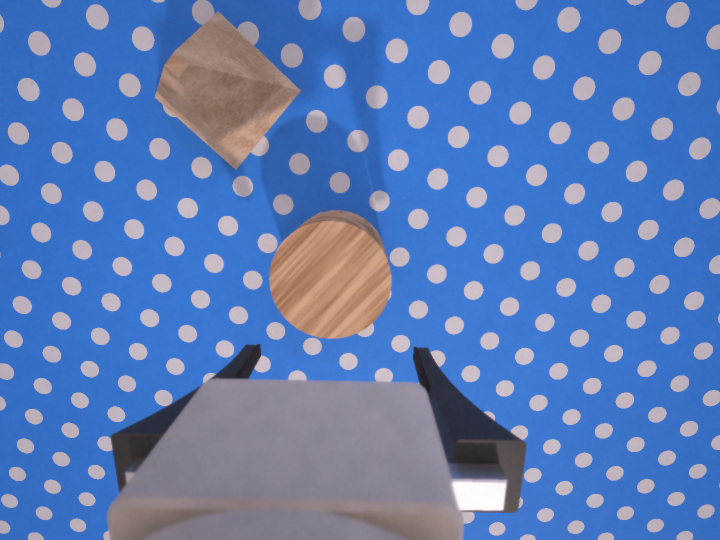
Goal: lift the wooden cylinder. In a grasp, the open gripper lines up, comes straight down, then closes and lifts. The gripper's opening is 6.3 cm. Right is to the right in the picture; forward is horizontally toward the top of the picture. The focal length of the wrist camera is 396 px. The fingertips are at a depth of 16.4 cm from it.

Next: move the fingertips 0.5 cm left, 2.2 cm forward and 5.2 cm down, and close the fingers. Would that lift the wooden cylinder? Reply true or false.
true

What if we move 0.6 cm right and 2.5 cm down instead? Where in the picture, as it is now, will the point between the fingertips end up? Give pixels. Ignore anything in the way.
[352, 328]

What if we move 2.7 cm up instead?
[331, 385]
